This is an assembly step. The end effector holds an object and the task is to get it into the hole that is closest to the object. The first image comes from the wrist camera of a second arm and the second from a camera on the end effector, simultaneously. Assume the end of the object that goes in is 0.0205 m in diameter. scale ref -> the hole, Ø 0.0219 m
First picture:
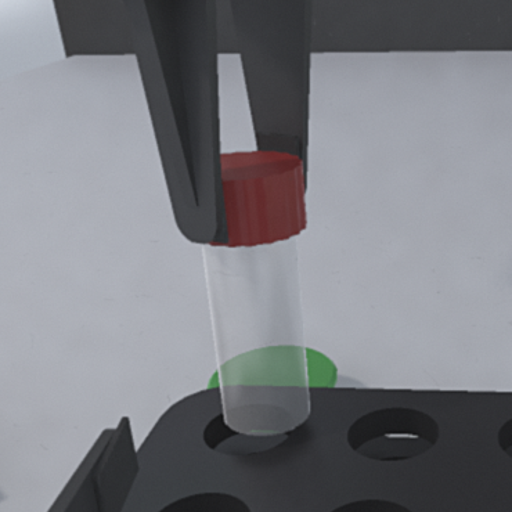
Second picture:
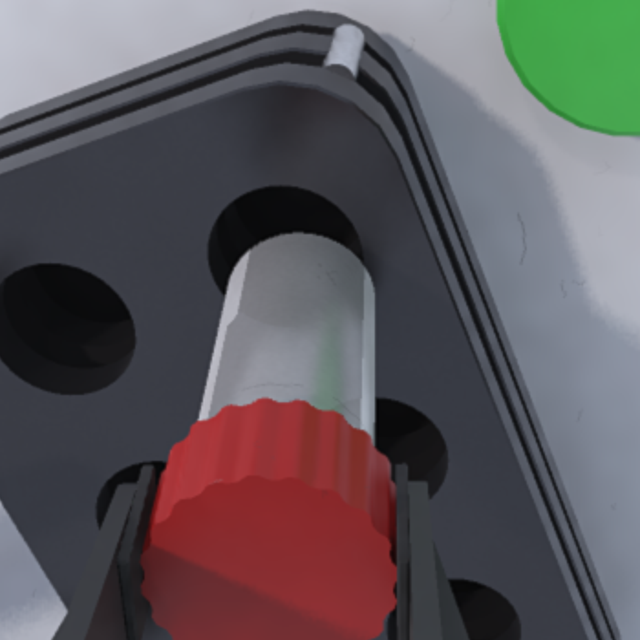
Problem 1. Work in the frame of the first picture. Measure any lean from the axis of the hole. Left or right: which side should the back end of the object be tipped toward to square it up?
Left
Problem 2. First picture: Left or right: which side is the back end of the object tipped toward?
Right
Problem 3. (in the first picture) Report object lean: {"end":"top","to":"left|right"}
{"end":"top","to":"right"}
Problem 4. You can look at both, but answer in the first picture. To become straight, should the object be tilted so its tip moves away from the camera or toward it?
It should be tilted so its tip moves away from the camera.
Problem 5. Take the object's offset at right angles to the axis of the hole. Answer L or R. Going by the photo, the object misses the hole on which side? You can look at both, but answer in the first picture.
R
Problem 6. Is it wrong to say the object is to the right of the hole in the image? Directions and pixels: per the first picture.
No
